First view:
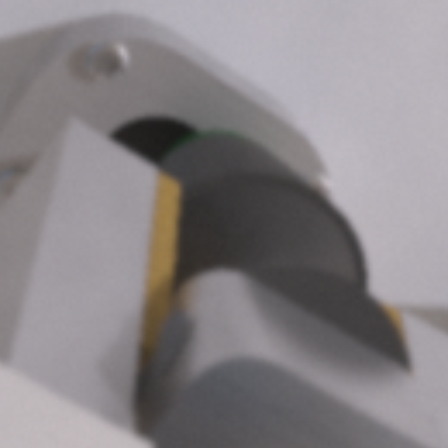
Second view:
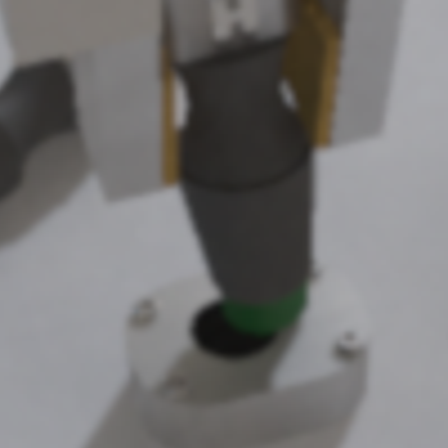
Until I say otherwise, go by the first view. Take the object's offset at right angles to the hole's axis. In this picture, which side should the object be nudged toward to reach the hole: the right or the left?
It should be nudged toward the left.

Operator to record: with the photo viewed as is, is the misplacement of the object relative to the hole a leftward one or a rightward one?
Rightward

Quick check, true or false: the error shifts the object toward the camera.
False

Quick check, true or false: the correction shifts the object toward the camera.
True

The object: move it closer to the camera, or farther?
Closer

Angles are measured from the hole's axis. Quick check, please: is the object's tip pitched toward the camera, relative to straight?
No

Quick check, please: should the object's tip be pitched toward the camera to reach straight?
Yes
